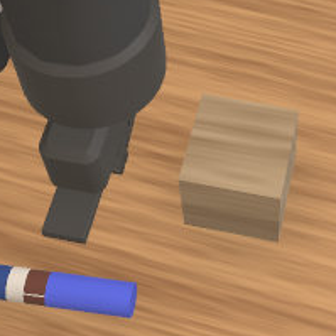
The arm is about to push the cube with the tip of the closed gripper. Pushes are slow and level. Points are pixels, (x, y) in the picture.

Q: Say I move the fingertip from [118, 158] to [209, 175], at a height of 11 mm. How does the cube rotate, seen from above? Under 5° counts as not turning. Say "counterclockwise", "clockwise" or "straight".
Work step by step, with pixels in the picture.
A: In the picture, it goes mostly right.
The center of mass is at [240, 168]. Projected to the push's height, it's at [240, 180].
The push's line passes through the center of mass.
Pushing right, through the center of mass, slides it with almost no turn.
Answer: straight
